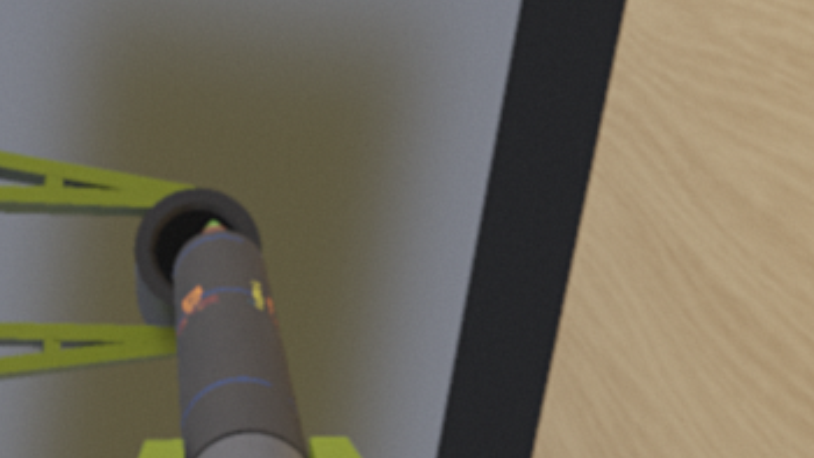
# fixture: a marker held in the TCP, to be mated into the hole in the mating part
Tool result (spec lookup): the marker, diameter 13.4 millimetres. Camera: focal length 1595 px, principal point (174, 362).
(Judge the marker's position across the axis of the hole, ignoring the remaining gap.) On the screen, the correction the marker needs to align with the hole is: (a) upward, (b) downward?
(a) upward

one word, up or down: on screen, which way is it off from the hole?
down

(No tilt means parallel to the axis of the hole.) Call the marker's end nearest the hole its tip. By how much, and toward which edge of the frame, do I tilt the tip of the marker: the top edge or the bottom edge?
29° toward the bottom edge

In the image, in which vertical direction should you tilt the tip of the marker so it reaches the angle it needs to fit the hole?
Down

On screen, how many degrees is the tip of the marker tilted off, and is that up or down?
29°, up

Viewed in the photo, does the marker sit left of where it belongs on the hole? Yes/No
No

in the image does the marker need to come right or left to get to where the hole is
left

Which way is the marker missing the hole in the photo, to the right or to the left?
It's missing it to the right.
